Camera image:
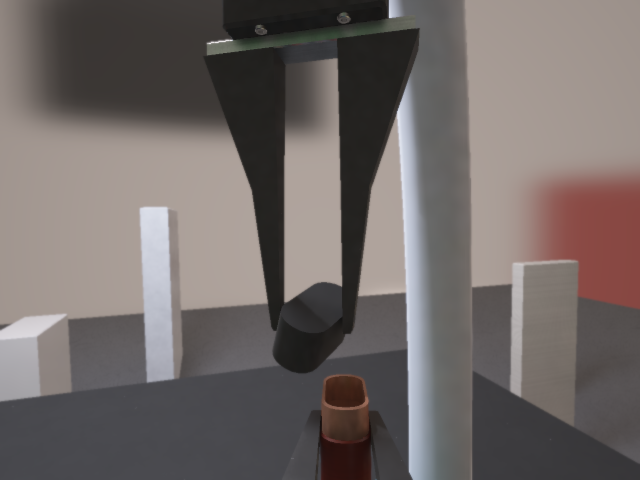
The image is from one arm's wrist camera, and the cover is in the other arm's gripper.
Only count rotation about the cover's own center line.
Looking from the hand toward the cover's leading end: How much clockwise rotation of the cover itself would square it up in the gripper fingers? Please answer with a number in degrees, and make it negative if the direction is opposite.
-21
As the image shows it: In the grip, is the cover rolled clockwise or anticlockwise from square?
Clockwise
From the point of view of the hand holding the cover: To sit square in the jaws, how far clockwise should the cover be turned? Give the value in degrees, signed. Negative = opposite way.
-21
